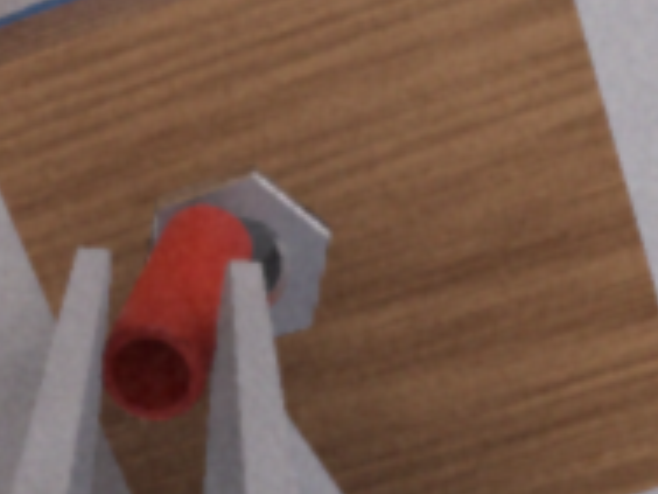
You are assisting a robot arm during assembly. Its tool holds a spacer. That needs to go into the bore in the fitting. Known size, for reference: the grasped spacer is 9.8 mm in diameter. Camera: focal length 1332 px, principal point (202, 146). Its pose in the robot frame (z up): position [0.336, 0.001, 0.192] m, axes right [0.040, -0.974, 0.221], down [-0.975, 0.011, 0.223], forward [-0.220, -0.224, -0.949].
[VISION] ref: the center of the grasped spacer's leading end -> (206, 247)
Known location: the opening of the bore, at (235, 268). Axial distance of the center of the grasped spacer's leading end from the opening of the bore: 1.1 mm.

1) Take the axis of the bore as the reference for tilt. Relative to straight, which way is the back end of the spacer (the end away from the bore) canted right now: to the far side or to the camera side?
Far side
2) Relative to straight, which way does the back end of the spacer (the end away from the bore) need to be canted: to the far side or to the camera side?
Camera side
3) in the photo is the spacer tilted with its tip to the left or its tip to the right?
right
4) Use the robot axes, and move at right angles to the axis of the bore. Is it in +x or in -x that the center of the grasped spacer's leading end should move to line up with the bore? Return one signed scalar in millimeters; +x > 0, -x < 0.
-3
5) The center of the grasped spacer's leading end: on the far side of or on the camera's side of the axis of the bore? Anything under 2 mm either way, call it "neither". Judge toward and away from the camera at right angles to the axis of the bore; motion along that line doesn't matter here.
Camera's side
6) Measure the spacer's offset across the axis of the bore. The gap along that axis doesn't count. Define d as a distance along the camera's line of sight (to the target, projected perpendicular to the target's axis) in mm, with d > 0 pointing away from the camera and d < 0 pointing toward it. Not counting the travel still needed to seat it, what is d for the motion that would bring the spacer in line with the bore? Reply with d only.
3
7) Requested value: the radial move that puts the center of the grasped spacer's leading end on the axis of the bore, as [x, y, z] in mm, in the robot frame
[-2.8, -3.3, 0.5]
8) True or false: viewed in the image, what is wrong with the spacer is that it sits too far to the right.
False
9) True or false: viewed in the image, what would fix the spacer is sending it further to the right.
True
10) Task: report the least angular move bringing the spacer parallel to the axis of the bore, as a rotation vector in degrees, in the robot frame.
[11, 4, 0]
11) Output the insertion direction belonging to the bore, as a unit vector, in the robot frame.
[0.09, -0.21, -0.97]
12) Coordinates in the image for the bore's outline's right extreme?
(282, 266)
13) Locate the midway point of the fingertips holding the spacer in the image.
(161, 334)
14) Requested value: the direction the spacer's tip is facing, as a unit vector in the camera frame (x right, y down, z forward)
[0.19, -0.35, 0.92]
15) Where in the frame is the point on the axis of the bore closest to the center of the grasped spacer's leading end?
(235, 272)
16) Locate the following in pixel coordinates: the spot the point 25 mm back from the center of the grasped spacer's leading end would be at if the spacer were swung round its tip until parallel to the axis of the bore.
(207, 354)
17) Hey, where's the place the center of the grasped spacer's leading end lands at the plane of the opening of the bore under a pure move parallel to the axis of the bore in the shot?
(206, 243)
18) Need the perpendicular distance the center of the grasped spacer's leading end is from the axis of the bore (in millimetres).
4 mm
